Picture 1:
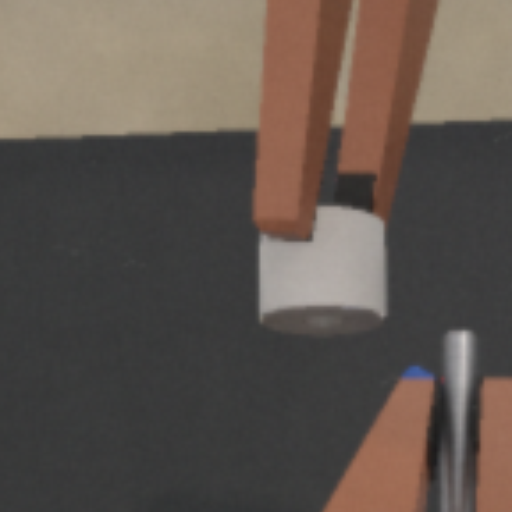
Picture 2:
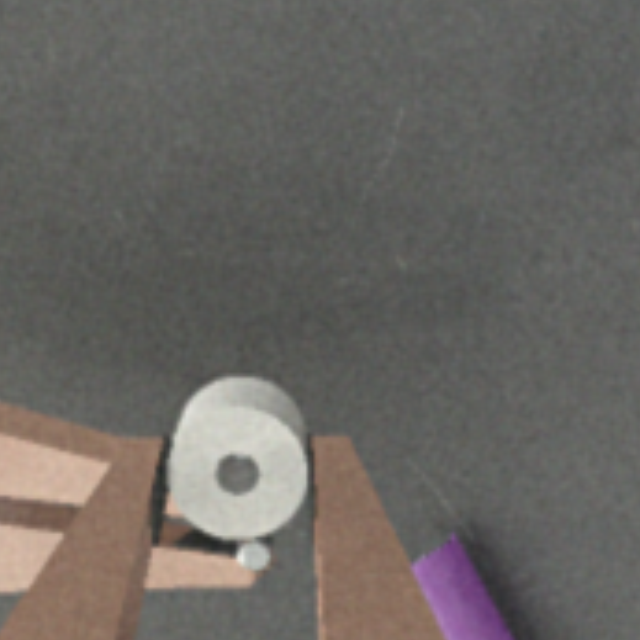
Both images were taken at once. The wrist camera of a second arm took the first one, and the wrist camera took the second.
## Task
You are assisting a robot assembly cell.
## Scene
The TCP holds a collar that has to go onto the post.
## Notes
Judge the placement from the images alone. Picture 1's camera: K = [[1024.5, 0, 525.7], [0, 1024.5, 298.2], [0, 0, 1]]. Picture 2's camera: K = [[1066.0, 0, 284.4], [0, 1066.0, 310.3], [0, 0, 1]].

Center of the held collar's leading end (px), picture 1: x=323, y=321
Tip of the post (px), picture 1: x=460, y=335
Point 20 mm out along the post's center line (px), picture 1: x=462, y=234
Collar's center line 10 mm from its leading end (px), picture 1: x=323, y=269
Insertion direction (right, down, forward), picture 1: [0.01, 0.93, -0.36]
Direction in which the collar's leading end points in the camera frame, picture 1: [0.05, 0.96, -0.26]
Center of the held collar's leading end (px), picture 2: x=242, y=437
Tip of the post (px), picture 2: x=255, y=557
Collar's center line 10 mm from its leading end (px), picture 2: x=239, y=456
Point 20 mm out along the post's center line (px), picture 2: x=265, y=609
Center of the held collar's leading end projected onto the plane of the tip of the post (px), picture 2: x=240, y=429
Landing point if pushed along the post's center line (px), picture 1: x=321, y=342

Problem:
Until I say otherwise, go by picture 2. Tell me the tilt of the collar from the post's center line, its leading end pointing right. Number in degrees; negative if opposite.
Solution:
+6

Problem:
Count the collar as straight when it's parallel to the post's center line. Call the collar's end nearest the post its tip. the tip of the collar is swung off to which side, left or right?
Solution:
right

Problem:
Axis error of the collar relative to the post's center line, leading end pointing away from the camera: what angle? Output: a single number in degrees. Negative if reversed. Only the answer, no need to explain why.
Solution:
+2

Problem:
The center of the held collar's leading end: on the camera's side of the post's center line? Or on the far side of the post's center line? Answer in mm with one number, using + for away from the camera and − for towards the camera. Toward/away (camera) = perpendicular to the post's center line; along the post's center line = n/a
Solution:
-25.7

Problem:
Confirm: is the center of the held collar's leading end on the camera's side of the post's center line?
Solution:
Yes
